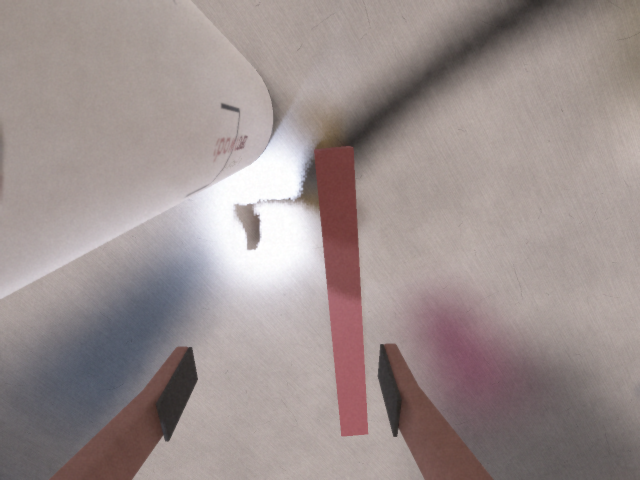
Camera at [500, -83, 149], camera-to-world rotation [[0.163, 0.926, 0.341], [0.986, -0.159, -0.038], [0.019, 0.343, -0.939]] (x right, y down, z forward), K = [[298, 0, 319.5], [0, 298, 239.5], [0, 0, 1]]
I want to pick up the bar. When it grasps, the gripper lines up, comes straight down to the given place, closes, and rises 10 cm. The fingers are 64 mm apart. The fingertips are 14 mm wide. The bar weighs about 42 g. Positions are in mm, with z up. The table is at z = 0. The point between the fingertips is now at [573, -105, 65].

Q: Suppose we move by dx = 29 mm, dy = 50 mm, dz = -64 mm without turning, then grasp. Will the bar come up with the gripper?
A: No.

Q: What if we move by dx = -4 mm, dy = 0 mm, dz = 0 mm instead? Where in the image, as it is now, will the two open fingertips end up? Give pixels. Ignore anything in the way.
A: [192, 354] and [377, 351]
